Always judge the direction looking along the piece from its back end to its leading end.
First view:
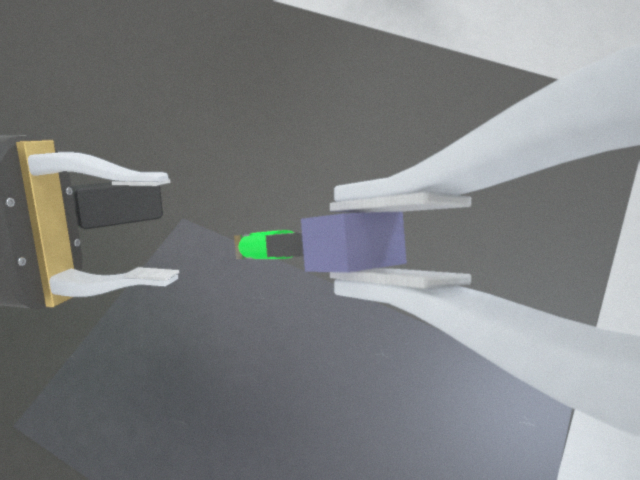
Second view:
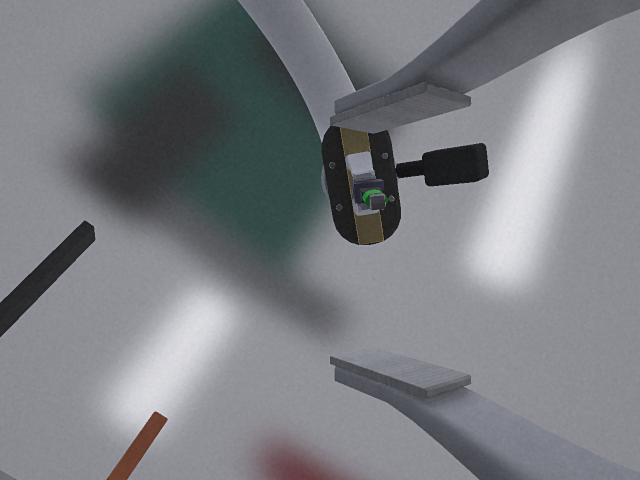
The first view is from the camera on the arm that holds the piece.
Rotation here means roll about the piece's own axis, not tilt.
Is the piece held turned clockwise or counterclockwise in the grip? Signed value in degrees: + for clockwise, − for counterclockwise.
-4
